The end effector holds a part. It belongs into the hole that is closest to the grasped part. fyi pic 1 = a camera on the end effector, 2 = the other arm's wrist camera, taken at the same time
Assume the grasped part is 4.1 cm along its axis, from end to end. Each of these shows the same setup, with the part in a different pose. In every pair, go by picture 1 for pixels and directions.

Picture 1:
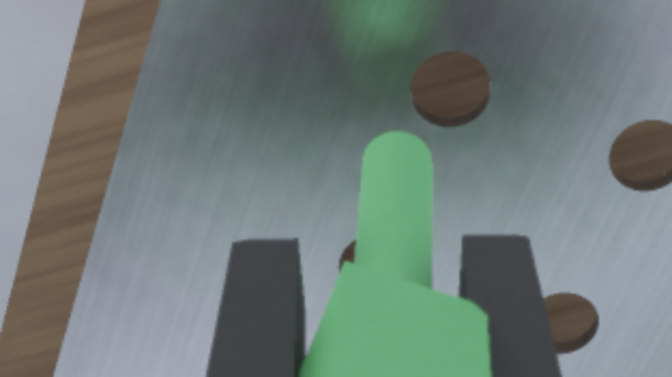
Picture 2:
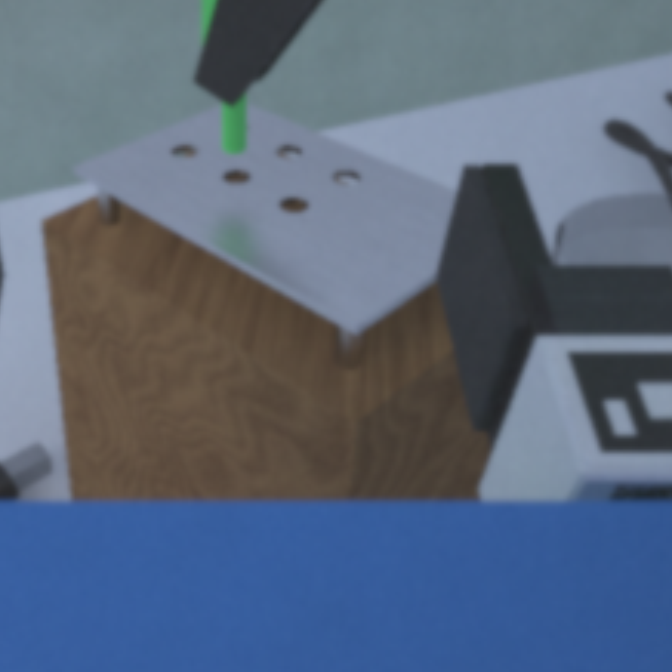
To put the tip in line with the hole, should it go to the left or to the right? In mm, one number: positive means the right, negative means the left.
4

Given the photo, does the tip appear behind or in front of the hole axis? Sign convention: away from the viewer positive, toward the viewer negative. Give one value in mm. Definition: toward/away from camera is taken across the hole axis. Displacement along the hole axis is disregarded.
1

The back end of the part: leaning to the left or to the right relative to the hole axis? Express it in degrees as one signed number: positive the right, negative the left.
-2

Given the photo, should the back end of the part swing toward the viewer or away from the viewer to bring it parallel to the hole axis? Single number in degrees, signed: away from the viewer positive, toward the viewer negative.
0

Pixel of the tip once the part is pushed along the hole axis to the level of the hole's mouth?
(395, 106)

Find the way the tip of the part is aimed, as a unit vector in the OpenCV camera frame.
[0.03, -0.58, 0.82]

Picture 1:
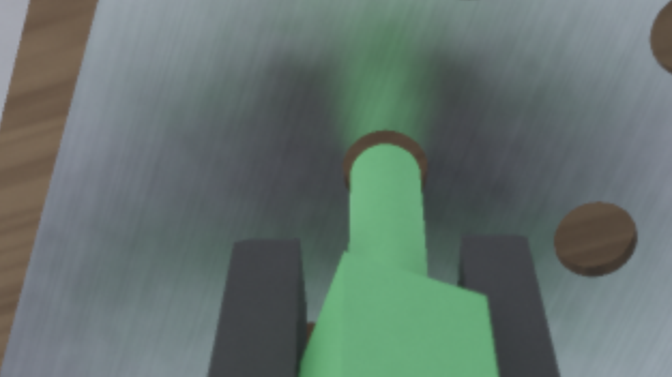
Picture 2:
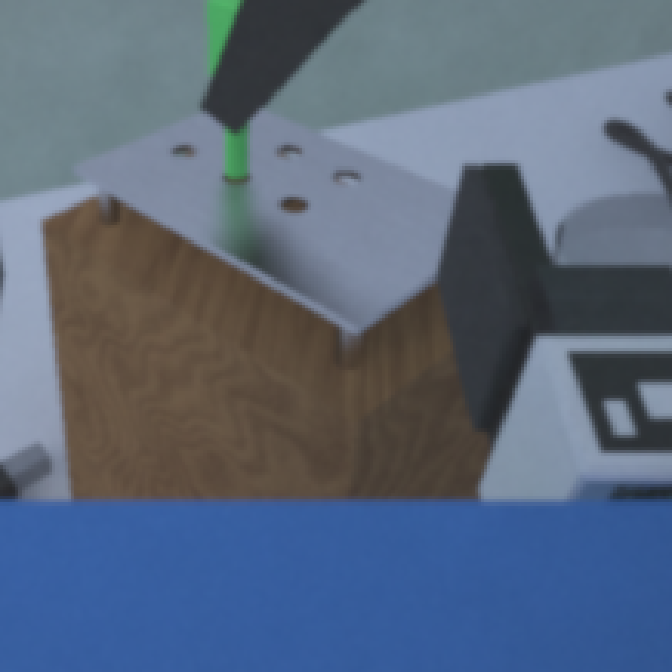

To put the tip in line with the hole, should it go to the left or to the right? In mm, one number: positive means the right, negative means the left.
0

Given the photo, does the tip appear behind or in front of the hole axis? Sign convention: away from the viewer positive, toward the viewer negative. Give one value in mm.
0

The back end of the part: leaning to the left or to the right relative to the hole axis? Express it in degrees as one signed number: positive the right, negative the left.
0

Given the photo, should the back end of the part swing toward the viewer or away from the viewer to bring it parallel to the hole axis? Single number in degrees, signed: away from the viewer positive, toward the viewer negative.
0

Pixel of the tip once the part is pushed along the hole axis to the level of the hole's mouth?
(385, 170)

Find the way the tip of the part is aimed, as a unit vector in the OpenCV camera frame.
[0.00, -0.52, 0.85]

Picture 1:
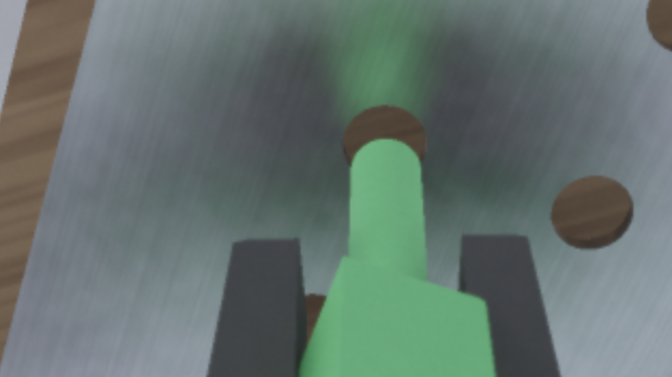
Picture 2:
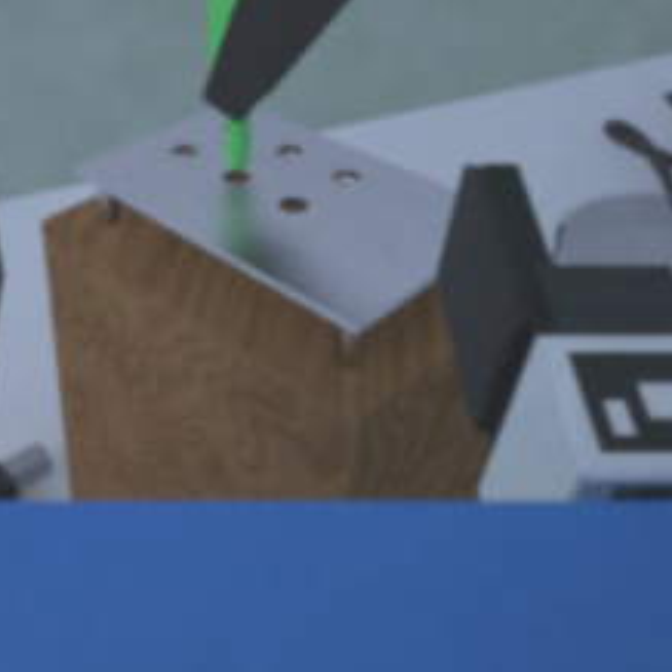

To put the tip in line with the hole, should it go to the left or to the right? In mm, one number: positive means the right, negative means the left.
0

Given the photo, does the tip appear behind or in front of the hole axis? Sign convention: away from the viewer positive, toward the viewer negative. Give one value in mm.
0

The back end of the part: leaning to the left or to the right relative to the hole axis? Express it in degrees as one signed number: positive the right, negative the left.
0

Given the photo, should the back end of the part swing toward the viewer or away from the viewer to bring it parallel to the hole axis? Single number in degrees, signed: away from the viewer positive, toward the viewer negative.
0

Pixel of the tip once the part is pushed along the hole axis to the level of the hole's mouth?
(385, 150)

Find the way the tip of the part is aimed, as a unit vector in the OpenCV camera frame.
[0.00, -0.55, 0.84]

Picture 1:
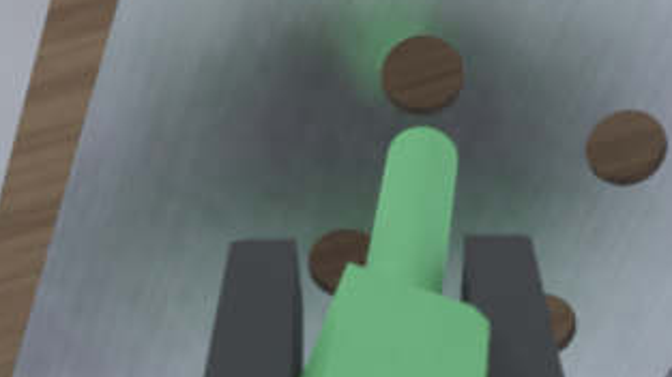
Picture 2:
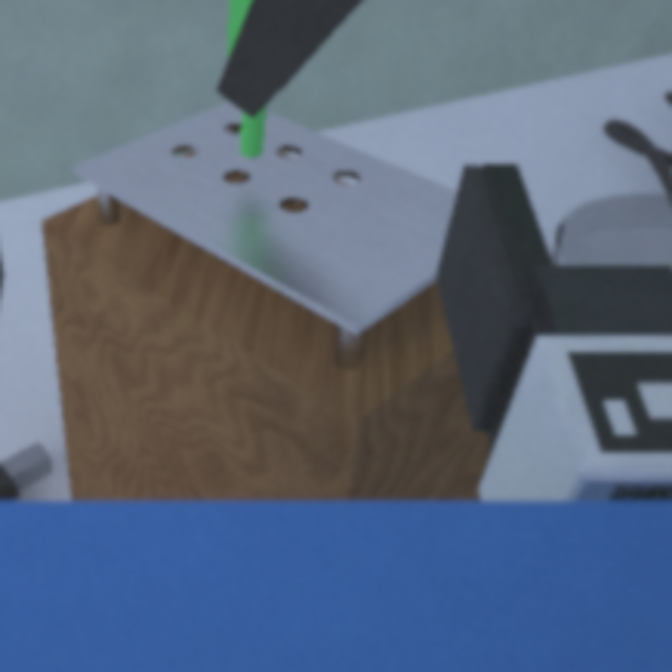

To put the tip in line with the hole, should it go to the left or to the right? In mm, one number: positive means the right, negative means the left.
1

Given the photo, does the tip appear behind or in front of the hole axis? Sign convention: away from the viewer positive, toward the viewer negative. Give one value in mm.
4

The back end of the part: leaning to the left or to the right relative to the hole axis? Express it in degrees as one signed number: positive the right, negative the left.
-7

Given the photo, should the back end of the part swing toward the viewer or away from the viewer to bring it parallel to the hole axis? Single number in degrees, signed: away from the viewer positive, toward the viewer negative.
-5

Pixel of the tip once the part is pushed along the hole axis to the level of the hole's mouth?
(420, 120)

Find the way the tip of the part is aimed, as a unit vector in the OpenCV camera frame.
[0.10, -0.59, 0.80]
